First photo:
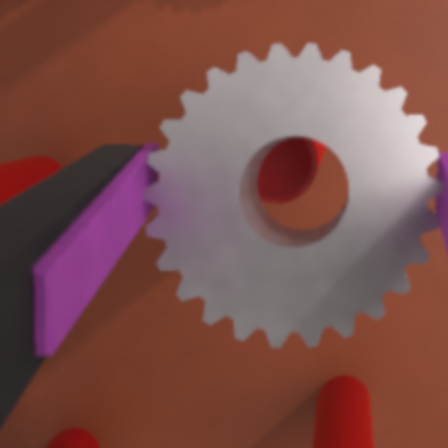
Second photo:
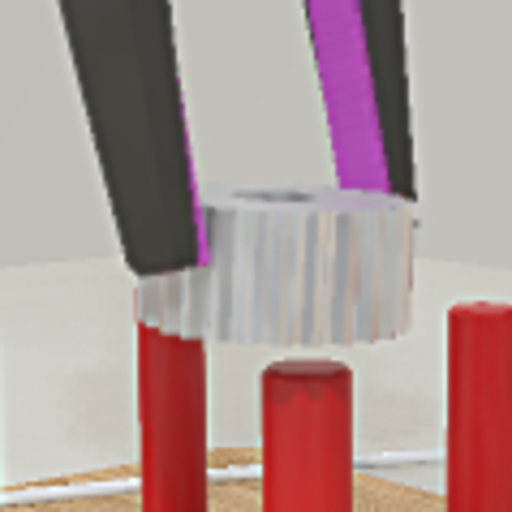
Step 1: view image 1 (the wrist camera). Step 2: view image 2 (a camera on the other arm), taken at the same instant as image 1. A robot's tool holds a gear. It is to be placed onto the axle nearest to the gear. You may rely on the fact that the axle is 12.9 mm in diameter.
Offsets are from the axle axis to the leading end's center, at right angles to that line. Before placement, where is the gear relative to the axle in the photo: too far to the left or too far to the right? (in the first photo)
It's too far to the right.

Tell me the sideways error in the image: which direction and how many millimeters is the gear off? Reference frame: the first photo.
Right, 4.6 mm

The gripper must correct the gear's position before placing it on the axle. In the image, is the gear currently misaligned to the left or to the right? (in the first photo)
To the right

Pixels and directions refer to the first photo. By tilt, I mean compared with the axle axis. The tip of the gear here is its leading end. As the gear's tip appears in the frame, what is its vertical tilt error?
Tip tilted down

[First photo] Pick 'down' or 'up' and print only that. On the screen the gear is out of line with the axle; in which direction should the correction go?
up

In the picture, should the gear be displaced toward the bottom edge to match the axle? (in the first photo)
No
